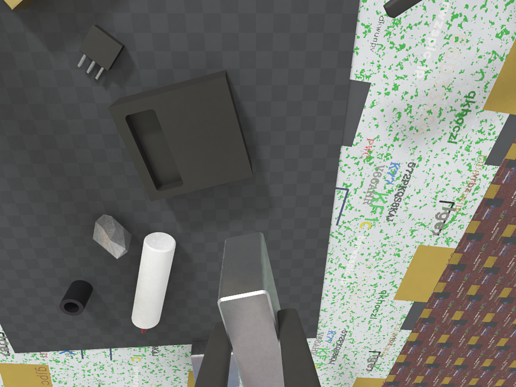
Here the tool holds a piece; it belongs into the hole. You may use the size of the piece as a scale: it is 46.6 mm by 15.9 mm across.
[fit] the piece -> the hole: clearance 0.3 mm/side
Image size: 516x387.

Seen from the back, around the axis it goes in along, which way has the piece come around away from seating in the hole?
Clockwise
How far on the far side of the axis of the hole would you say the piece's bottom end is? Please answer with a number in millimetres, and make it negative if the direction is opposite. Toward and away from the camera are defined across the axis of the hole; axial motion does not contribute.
19
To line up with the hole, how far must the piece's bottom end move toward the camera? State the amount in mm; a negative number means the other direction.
19
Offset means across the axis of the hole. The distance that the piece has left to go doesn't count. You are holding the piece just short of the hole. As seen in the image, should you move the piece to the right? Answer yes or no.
No
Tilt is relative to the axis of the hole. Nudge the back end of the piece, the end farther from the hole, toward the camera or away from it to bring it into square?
Away from it
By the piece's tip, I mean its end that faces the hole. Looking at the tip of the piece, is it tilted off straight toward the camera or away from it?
Away
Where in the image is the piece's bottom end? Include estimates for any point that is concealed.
(255, 281)
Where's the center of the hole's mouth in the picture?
(155, 152)
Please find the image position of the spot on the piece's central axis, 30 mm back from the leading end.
(257, 333)
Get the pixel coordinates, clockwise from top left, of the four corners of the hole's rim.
(123, 116), (153, 108), (184, 185), (157, 192)
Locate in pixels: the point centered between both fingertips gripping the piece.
(255, 319)
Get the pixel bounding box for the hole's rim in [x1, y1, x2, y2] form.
[123, 108, 184, 192]
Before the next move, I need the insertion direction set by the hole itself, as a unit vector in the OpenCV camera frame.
[-0.06, -0.48, 0.87]
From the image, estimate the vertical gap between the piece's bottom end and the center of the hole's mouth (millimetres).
73 mm
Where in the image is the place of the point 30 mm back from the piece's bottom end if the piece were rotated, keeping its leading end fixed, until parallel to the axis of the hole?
(260, 342)
